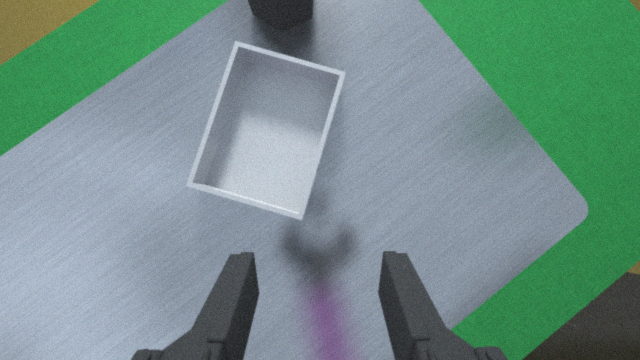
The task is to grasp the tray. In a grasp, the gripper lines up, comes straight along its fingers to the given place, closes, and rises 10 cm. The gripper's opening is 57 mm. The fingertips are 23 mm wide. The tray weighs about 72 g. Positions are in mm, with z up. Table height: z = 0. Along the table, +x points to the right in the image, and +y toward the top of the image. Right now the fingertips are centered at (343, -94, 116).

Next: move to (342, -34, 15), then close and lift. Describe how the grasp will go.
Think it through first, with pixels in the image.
Open fingertips: (284, 171) and (350, 170)
Their height above the table: 15 mm
Way in: clear.
The fingers overlap it by 20 mm from their tips.
Width at the pads: 11 mm
Once gripped, the pads press on it head-on.
Weight: about 72 g
Center of mass: (271, 133)
The pads can hold that.
Answer: It's held firmly, and lifts cleanly.
